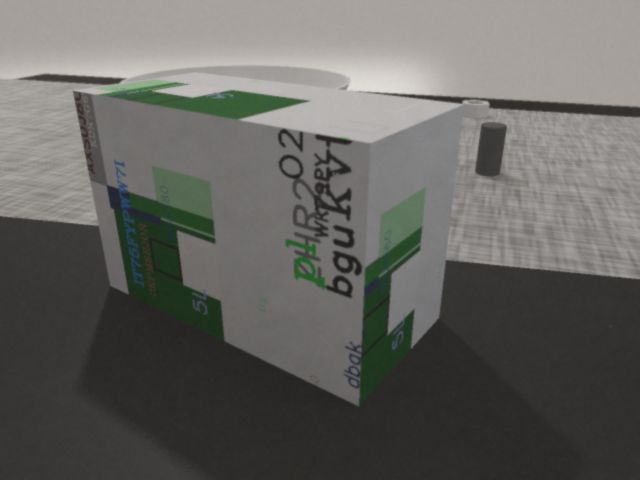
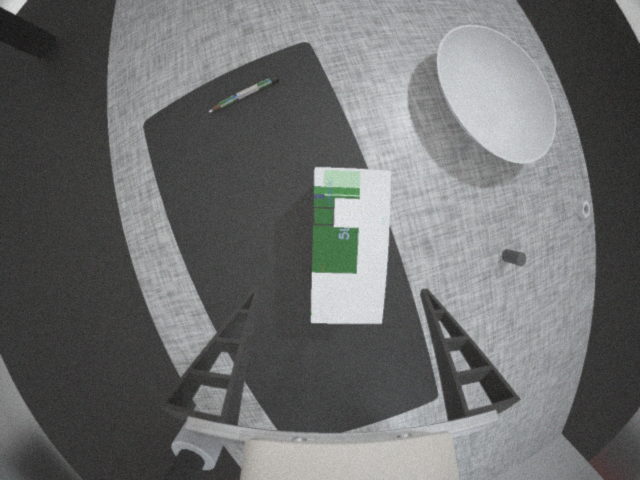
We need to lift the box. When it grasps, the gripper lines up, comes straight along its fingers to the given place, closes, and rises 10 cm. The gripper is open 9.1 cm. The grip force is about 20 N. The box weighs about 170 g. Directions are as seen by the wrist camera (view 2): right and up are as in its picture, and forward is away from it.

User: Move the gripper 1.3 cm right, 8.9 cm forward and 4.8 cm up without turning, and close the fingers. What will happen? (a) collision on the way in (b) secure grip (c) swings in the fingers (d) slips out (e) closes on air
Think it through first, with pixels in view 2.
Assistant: Open fingertips: [296, 218] and [397, 219]
Their height above the table: 6.2 cm
Way in: clear.
The fingers overlap it by 2.8 cm from their tips.
Width at the pads: 6.1 cm
Once gripped, the pads press on it head-on.
Weight: about 170 g
Center of mass: [346, 242]
The pads can hold that.
Answer: b

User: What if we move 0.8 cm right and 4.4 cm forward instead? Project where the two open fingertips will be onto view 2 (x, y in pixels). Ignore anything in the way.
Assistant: [284, 279] and [408, 279]

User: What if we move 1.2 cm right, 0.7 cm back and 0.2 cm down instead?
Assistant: [279, 297] and [444, 295]

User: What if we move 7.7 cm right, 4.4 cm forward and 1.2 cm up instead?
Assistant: [380, 263] and [485, 261]

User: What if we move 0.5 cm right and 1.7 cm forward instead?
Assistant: [274, 285] and [418, 286]

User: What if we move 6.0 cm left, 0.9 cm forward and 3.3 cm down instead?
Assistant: [180, 331] and [316, 343]

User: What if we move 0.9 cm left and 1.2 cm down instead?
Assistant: [246, 310] and [405, 312]

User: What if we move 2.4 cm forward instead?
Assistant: [268, 283] and [407, 284]

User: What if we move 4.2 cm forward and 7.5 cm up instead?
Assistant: [274, 176] and [398, 178]
